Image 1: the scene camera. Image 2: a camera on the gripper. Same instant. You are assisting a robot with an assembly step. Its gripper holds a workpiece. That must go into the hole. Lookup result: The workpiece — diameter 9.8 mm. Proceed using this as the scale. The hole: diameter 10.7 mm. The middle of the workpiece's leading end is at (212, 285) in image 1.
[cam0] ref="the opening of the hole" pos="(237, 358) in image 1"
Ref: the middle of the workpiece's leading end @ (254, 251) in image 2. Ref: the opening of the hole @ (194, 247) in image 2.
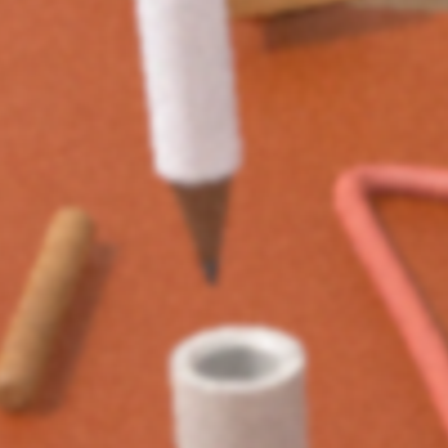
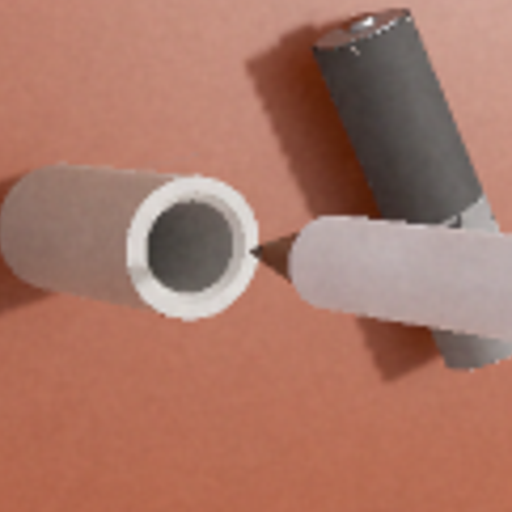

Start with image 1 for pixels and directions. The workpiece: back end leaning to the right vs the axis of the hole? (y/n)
no
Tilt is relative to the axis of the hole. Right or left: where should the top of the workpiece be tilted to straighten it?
right
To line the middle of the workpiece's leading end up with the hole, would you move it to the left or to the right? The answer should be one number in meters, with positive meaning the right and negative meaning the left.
0.0025
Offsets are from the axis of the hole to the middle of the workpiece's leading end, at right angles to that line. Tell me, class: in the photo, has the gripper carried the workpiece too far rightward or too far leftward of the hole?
It has carried it too far leftward.
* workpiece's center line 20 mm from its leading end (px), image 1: (195, 131)
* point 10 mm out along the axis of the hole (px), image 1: (233, 285)
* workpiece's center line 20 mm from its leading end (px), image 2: (351, 264)
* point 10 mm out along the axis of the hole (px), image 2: (234, 253)
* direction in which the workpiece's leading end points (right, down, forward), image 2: [-0.67, -0.01, 0.75]
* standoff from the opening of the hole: 0.0097 m
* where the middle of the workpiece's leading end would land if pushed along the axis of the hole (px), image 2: (214, 245)
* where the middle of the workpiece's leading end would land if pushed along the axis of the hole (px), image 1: (217, 357)
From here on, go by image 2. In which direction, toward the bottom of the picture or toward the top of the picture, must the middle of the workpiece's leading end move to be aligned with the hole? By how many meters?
down, 0.0006 m
